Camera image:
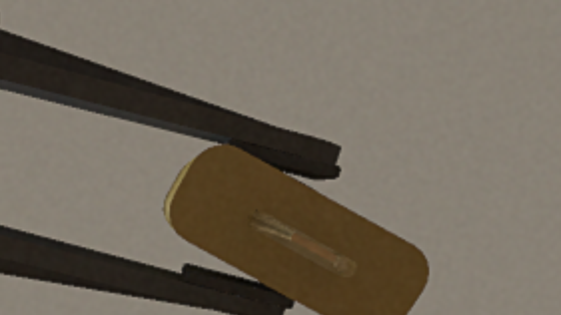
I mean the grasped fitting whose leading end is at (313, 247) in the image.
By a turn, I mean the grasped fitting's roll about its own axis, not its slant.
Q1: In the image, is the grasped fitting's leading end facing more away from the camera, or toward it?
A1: Toward
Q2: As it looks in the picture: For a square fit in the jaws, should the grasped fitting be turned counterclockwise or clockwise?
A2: Counterclockwise
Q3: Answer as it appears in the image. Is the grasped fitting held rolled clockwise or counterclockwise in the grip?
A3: Clockwise
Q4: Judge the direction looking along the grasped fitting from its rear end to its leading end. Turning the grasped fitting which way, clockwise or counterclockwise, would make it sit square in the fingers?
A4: Clockwise
